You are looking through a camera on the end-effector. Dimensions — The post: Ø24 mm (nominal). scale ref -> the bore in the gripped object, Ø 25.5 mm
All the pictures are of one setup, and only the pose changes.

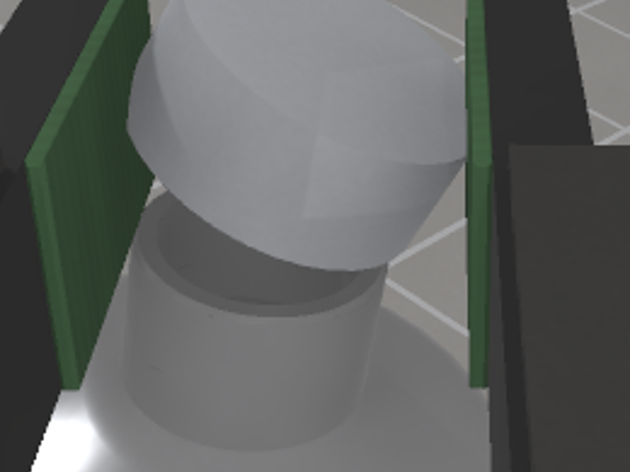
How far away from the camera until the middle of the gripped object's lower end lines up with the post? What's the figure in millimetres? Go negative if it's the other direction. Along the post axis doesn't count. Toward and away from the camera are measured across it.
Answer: -2.1
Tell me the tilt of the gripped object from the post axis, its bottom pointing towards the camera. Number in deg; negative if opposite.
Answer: -1
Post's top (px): x=263, y=239

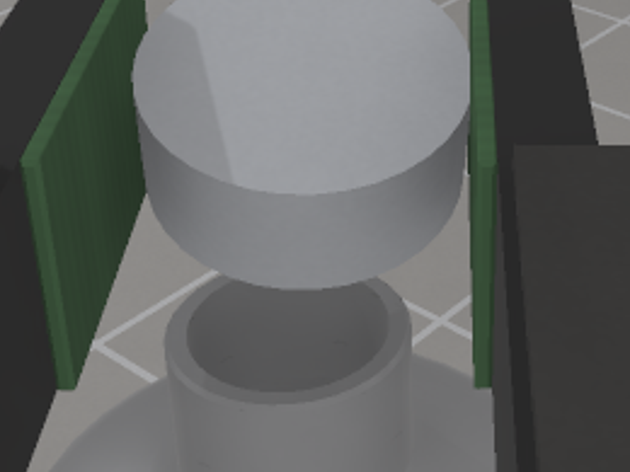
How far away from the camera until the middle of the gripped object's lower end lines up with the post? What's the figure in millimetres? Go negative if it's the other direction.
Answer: -3.8
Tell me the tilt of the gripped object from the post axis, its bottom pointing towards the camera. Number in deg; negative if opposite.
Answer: -16
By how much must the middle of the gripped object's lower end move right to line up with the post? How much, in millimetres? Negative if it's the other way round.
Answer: -2.6
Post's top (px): x=288, y=325

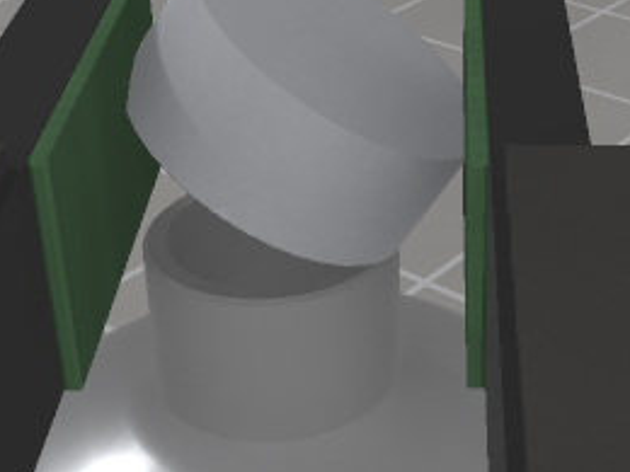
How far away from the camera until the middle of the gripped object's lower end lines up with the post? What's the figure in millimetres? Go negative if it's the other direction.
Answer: -0.2
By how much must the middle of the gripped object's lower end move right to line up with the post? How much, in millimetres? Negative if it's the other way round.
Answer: -0.1
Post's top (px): x=272, y=230

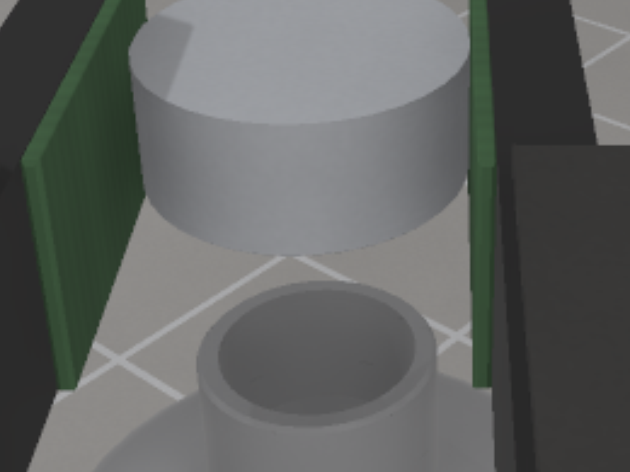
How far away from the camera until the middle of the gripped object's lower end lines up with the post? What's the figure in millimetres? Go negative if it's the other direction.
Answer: 0.0
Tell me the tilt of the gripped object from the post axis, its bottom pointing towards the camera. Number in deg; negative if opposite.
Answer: 0
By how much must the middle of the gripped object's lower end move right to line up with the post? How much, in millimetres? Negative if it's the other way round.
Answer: 0.0
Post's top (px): x=317, y=348

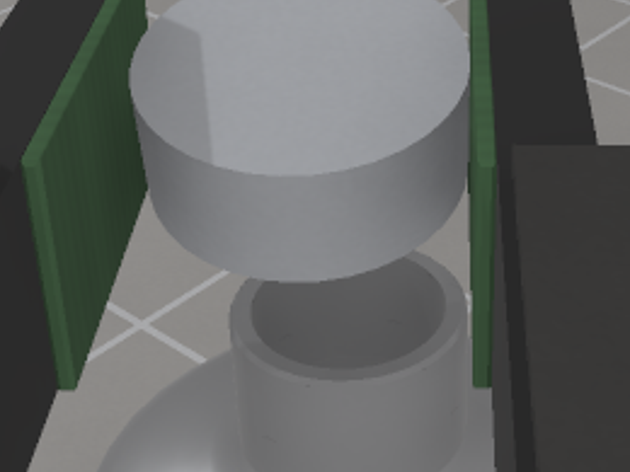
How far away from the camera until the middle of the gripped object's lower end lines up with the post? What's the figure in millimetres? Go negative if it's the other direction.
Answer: 0.7
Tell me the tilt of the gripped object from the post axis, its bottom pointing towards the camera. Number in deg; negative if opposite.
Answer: -11
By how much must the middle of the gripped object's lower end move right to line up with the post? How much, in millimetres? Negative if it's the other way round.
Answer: 3.1
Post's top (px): x=348, y=305

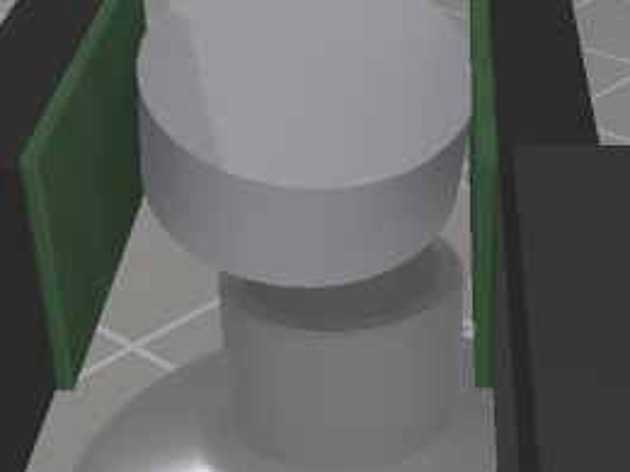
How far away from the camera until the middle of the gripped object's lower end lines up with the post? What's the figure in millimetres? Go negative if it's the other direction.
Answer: 0.1
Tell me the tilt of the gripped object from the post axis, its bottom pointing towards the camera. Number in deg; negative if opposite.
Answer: -20
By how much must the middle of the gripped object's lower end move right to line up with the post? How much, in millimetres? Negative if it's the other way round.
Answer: 3.3
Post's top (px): x=341, y=267

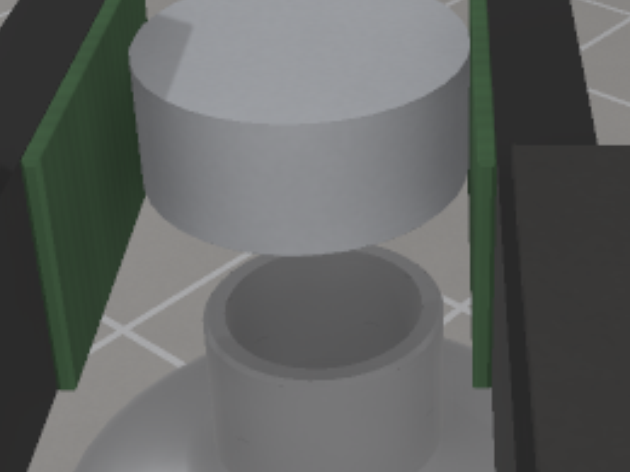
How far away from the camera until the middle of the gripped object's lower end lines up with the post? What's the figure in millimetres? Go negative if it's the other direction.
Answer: 2.0
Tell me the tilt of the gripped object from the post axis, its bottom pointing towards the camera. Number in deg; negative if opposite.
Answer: 0
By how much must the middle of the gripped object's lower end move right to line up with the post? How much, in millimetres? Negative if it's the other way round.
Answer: 0.9
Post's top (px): x=324, y=305

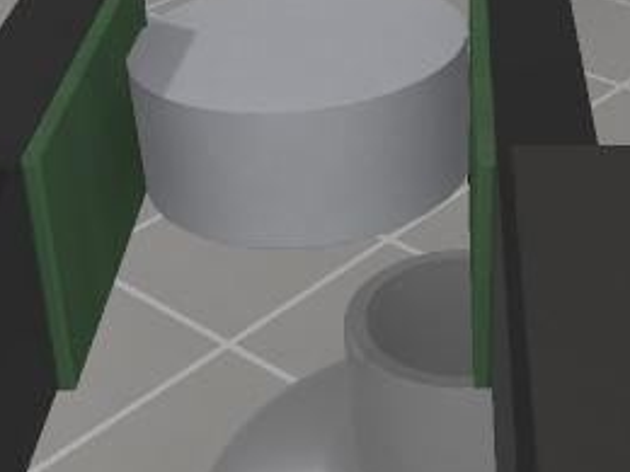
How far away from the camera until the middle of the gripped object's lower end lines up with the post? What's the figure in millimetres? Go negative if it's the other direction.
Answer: 1.3
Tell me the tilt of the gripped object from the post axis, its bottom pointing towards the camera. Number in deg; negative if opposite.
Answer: 2
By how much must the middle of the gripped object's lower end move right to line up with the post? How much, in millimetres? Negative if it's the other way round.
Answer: 13.9
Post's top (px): x=463, y=313
